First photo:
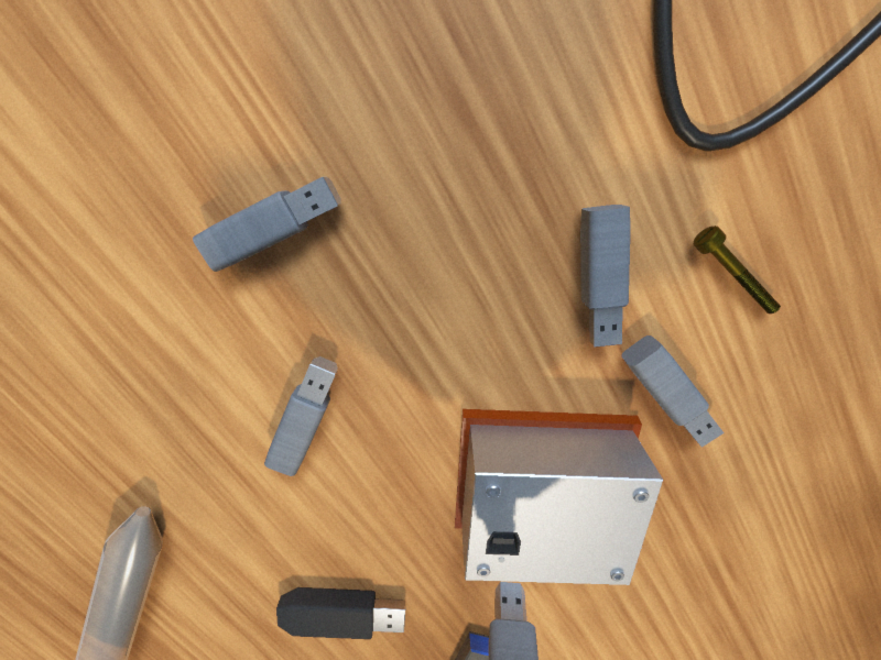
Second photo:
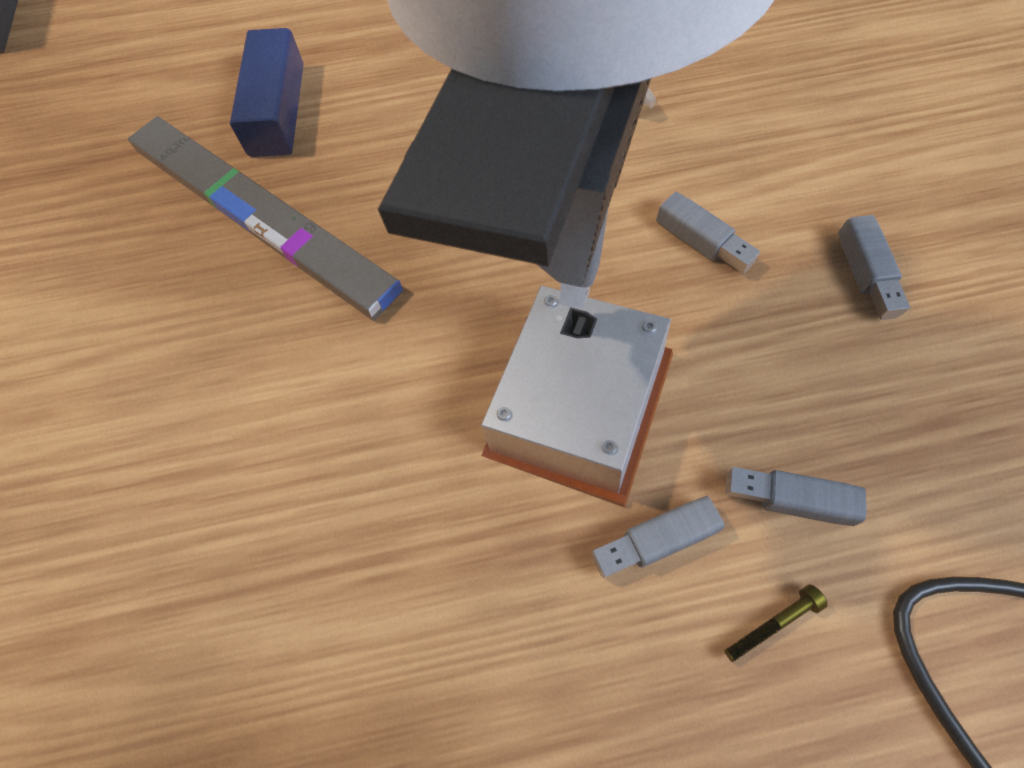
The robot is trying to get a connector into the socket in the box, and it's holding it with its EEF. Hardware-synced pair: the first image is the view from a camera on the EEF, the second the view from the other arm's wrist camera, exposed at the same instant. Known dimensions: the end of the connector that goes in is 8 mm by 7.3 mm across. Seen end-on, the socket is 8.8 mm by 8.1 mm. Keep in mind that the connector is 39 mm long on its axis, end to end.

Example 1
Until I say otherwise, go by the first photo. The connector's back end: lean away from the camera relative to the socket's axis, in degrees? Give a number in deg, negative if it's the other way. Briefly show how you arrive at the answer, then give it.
Tip at (509, 591)
10 mm back along its center line: (511, 626)
If it were straight, that would be at (515, 628)
The difference has a component of 1.9 px towards the camera
At about 2.5 px/mm, that's 1.9 / 2.5 = 0.8 mm
Its back end leans asin(0.8 / 10) = 5° that way, so its tip points away from the camera
So: -5
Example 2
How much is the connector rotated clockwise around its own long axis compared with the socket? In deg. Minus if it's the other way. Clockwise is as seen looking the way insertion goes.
-3
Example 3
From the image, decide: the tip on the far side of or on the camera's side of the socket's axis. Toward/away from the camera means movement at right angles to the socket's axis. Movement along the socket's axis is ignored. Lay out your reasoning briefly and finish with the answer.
The first photo: tip at (509, 591), socket at (503, 543)
The second photo: tip at (574, 297), socket at (579, 324)
Let g be the gap along the axis, d the offset away from the first photo's camera, and s the offset to the right in the first photo
s ≈ -0.3 mm
In the first photo it looks 12.0 mm out along the axis: 0.76 g + 0.64 d = 12.0
In the second photo it looks -1.2 mm across the axis (right is positive): -0.99 d - 0.13 s = -1.2
Solving: g = 14.7 mm, d = 1.3 mm
So: Far side
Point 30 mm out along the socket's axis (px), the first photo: (519, 646)
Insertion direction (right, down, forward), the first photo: [0.00, -0.41, 0.91]
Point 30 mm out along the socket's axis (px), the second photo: (578, 267)
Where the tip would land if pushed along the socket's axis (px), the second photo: (575, 323)
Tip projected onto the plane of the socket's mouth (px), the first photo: (503, 546)
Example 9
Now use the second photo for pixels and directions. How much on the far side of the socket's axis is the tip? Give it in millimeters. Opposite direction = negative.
0.5
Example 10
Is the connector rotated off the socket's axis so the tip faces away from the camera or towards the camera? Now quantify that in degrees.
5 degrees towards
